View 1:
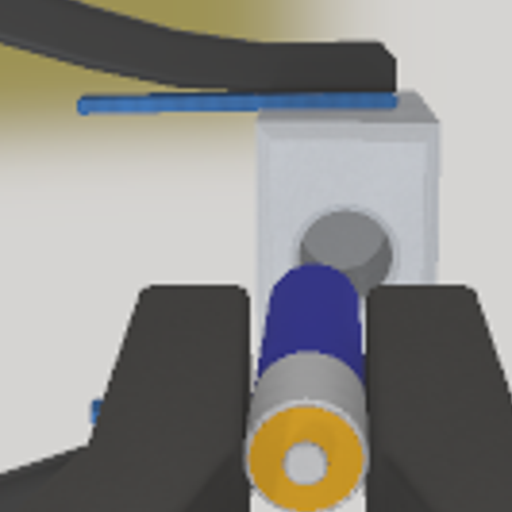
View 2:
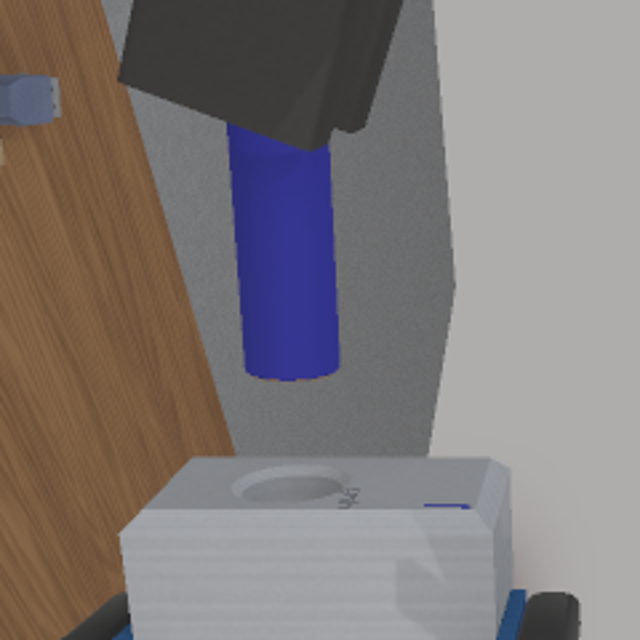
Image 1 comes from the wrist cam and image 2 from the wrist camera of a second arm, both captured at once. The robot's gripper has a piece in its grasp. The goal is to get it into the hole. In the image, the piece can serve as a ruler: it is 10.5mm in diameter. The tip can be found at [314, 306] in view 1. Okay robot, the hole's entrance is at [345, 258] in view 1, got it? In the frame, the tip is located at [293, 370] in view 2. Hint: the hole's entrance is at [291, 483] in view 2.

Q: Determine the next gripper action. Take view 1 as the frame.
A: Shift the piece 3.9 mm right and 2.3 mm up in the image. Then push it straight in.
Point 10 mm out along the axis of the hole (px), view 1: [347, 277]
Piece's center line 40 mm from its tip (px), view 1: [307, 441]
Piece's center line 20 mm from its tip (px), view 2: [281, 190]
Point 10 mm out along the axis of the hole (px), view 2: [284, 402]
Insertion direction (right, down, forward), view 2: [0.00, 0.94, 0.35]
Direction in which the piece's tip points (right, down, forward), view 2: [-0.03, 0.93, 0.36]
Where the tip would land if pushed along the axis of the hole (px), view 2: [303, 494]
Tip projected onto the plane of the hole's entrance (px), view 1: [314, 276]
